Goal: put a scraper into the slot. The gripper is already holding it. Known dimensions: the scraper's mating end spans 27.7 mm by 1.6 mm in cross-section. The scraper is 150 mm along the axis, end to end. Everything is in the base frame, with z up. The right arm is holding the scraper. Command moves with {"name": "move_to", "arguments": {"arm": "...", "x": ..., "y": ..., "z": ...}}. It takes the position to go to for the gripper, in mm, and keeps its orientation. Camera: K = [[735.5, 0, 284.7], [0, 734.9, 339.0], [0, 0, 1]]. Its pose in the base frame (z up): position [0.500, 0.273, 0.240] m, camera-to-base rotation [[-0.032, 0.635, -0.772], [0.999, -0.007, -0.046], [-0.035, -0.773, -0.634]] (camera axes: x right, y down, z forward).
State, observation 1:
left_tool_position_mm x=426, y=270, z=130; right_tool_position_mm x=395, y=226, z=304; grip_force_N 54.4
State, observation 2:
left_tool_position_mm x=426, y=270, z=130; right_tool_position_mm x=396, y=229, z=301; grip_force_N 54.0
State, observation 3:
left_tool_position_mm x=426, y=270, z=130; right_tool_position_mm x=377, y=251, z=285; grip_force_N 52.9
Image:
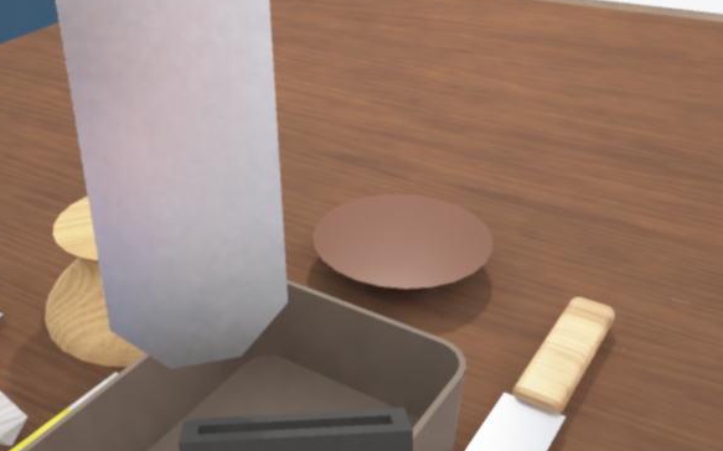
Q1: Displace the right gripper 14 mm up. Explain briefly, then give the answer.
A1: Now at x=377, y=251, z=285
Move by x=0, y=0, z=14
x: 377 + 0 = 377
y: 251 + 0 = 251
z: 285 + 14 = 299
=> {"name": "move_to", "arguments": {"arm": "right", "x": 377, "y": 251, "z": 299}}
